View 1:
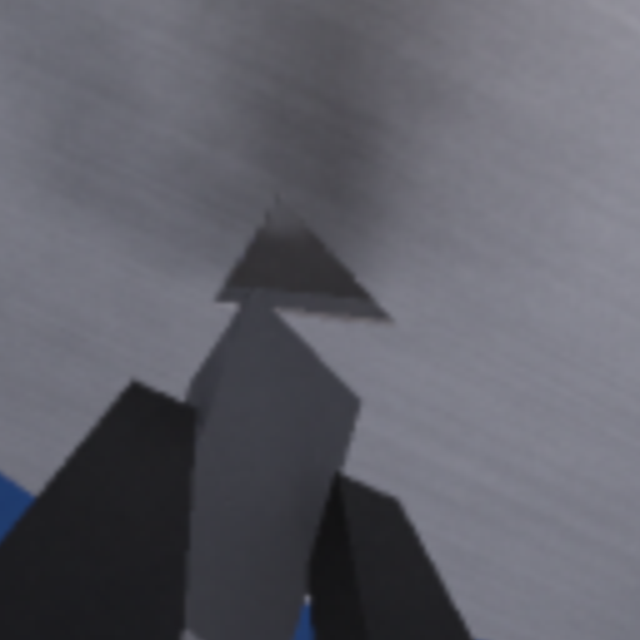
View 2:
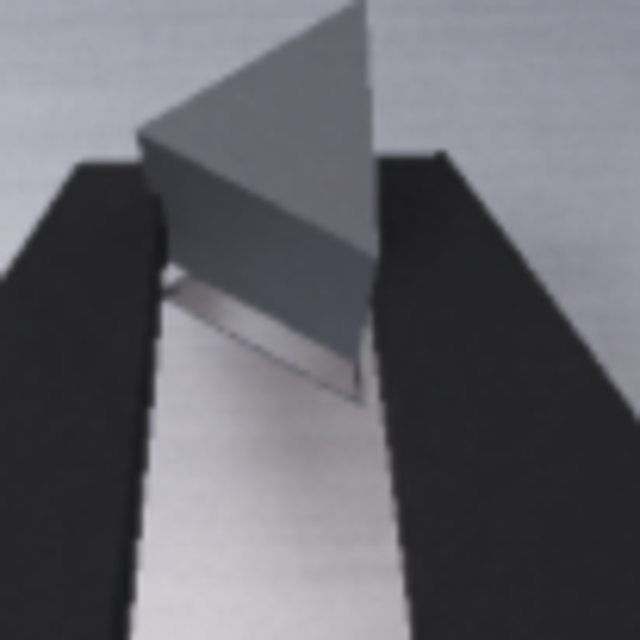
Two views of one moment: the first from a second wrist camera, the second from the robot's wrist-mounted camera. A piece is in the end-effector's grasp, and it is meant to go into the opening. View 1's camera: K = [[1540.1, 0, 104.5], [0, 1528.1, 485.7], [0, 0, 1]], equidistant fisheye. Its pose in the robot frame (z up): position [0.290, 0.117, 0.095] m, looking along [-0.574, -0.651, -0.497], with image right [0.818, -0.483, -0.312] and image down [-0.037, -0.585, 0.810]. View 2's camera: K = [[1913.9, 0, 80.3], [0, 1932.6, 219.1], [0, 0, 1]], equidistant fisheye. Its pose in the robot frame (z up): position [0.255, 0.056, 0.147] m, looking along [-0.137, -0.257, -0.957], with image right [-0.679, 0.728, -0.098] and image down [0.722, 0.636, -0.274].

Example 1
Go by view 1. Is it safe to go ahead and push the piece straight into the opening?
Yes. It's lined up and straight, so guide it straight in.
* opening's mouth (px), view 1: (294,278)
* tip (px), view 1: (268,358)
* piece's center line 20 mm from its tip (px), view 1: (201,559)
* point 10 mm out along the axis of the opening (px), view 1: (265,366)
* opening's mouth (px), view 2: (289,290)
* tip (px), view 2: (290,258)
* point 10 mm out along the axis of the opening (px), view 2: (290,255)
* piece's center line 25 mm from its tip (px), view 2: (292,145)
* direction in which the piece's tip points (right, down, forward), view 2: [0.10, 0.27, 0.96]
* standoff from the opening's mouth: 9.1 mm
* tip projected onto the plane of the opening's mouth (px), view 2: (289,290)
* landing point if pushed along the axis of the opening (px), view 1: (294,278)
